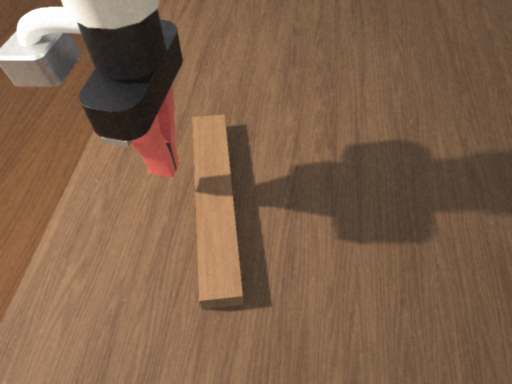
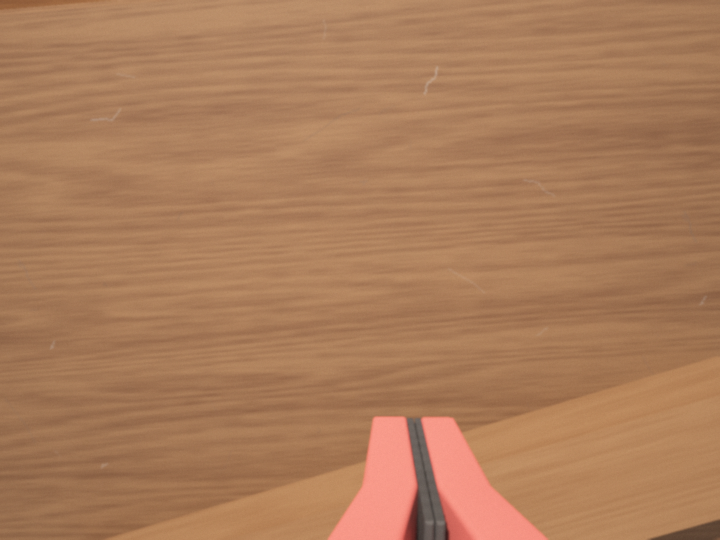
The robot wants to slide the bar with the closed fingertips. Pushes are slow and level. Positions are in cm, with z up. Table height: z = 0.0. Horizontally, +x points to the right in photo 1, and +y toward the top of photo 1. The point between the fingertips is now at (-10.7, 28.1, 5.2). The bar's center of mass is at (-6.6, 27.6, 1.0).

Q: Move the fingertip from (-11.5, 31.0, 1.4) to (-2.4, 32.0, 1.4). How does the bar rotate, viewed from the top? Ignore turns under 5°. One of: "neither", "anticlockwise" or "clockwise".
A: clockwise
